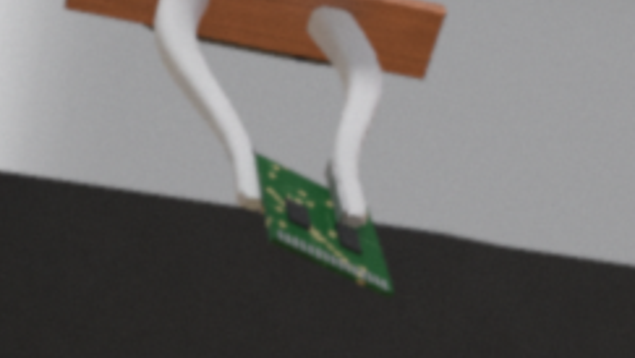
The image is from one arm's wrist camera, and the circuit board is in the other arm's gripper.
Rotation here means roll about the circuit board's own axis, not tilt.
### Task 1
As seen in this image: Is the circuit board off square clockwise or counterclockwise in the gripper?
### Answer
Clockwise
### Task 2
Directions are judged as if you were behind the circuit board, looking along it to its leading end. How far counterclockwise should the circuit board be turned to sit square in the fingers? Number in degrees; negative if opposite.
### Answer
-18
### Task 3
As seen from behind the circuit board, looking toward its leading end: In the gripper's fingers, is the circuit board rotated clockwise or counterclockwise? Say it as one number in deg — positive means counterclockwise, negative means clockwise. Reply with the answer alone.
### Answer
18
